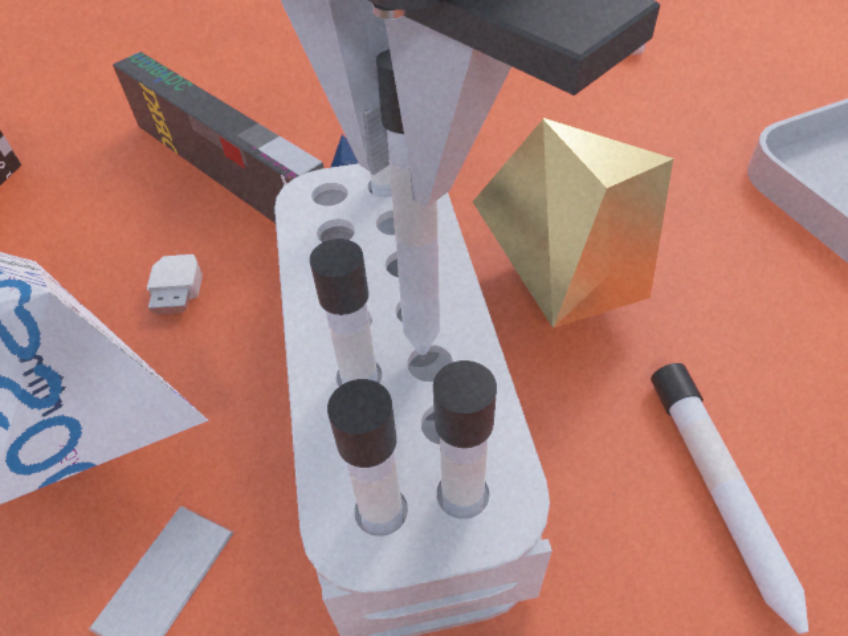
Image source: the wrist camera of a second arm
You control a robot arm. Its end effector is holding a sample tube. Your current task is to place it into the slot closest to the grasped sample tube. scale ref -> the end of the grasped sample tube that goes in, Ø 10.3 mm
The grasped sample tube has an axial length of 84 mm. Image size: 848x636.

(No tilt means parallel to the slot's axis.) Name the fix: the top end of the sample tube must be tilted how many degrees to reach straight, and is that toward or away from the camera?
6 degrees toward the camera

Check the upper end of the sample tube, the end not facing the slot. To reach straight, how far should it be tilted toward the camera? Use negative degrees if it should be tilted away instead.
6°

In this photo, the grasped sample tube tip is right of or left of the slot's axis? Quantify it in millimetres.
Left, 1.9 mm

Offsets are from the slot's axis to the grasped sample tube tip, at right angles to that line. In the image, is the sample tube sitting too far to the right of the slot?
No

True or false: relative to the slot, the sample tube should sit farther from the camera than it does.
False

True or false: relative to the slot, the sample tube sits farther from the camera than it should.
True

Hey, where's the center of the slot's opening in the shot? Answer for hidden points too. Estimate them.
(430, 363)

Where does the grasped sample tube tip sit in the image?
(422, 351)

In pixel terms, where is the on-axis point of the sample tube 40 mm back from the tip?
(416, 239)

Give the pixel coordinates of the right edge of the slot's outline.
(453, 361)

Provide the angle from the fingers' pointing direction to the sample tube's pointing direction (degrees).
8°

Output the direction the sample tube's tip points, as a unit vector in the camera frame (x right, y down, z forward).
[0.03, 0.71, 0.70]

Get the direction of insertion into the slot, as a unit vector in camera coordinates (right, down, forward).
[0.03, 0.64, 0.77]

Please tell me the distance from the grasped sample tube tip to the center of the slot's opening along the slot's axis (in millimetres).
2.5 mm

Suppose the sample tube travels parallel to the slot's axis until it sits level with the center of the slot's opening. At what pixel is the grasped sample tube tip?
(423, 356)
